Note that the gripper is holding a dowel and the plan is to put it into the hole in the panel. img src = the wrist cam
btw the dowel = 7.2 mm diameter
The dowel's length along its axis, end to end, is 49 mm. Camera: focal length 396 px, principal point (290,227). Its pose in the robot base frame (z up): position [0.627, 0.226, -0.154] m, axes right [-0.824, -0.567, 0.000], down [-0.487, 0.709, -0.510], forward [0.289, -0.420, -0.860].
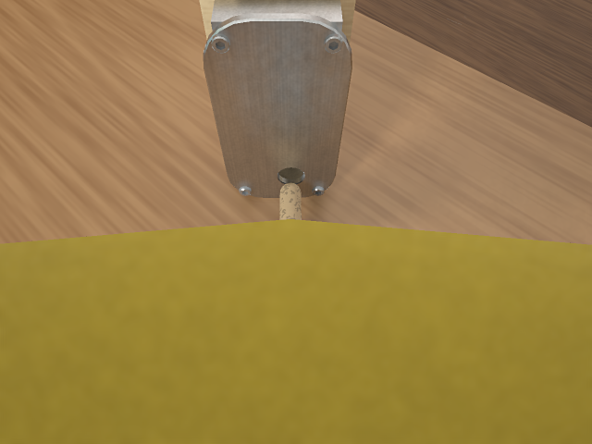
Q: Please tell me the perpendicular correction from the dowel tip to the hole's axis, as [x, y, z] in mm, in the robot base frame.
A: [-0.2, -0.1, 3.0]

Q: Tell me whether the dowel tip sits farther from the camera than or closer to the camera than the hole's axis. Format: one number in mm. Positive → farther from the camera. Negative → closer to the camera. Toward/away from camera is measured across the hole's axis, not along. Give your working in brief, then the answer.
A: Tip at (290,185), hole at (291,176)
Gap along the axis ≈ 1.3 mm
Pushed straight in, it lands at (290,182)
Its miss has a component of 5.4 px farther from the camera
Scale that way ≈ 1.77 px/mm
Offset = 5.4 / 1.77 = 3.1 mm
So: 3.1

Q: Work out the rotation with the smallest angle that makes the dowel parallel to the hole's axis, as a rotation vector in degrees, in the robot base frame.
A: [0, 0, 0]

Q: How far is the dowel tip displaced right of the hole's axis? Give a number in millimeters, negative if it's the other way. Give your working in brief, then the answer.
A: Tip at (290,185), hole at (291,176)
Gap along the axis ≈ 1.3 mm
Pushed straight in, it lands at (290,182)
Its miss has a component of 0.7 px left
Scale that way ≈ 2.89 px/mm
Offset = 0.7 / 2.89 = 0.2 mm
So: -0.2
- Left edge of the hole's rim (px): (277,176)
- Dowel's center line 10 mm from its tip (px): (290,209)
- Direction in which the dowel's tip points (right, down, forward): [0.00, -0.86, 0.51]
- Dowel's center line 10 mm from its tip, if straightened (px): (290,209)
